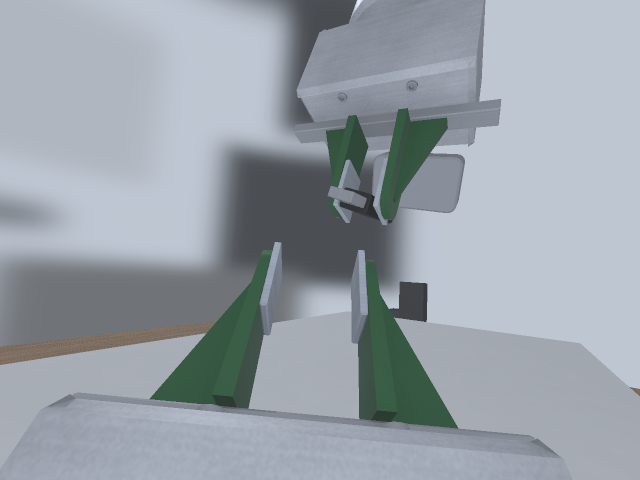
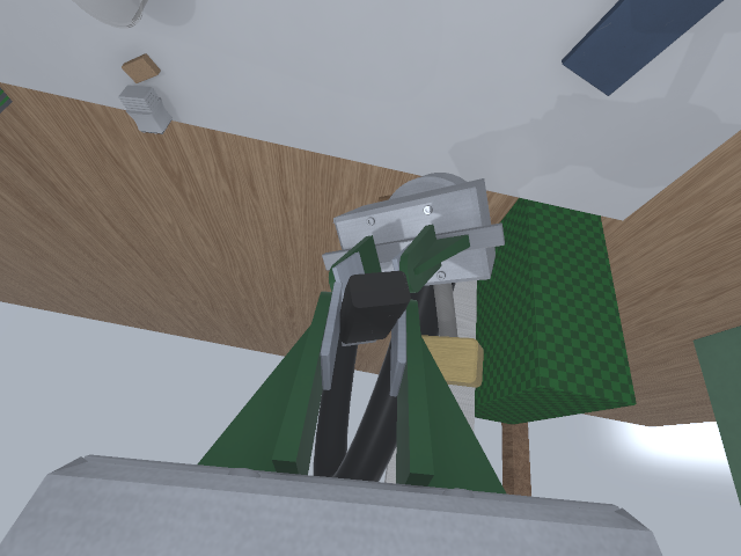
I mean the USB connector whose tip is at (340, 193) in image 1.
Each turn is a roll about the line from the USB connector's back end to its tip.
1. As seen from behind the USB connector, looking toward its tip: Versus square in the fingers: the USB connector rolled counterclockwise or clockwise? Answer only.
counterclockwise
